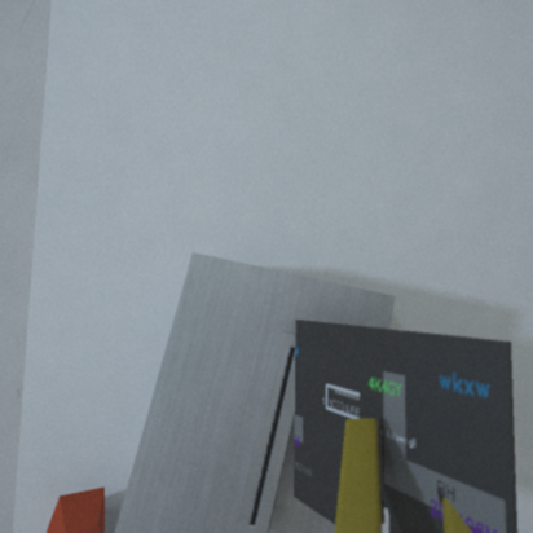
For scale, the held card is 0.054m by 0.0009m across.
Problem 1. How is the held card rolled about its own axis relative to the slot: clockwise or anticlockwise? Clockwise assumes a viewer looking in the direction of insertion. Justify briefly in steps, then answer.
Across its tip, its midline runs from (294, 491) to (296, 323)
Matched to the slot, that would run from (277, 493) to (313, 325)
So it's rolled about 14° anticlockwise
Final answer: Anticlockwise
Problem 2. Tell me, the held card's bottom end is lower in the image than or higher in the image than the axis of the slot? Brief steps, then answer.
Tip at (295, 406), slot at (273, 433)
Gap along the axis ≈ 3.9 mm
Pushed straight in, it lands at (296, 404)
Its miss has a component of 29.0 px toward the top of the picture
Scale that way ≈ 3.29 px/mm
Offset = 29.0 / 3.29 = 8.8 mm
Final answer: Higher
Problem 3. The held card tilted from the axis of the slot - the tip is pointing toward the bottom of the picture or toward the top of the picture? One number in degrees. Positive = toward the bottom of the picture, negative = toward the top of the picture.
-4
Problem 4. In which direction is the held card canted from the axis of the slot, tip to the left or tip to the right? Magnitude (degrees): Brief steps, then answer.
Tip at (295, 406)
50 mm back along its center line: (394, 444)
If it were straight, that would be at (279, 435)
The difference has a component of 115.0 px to the right
At about 4.31 px/mm, that's 115.0 / 4.31 = 26.7 mm
Its back end leans asin(26.7 / 50) = 32° that way, so its tip points to the left
Final answer: 32° left
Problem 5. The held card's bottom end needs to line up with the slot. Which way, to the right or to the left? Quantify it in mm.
7.2 mm left
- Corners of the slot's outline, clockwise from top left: (290, 349), (295, 350), (255, 523), (250, 522)
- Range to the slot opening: 18.7 cm
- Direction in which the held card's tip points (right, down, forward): [-0.56, 0.10, 0.82]
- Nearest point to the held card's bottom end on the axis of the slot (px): (271, 436)
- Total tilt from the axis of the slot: 33°
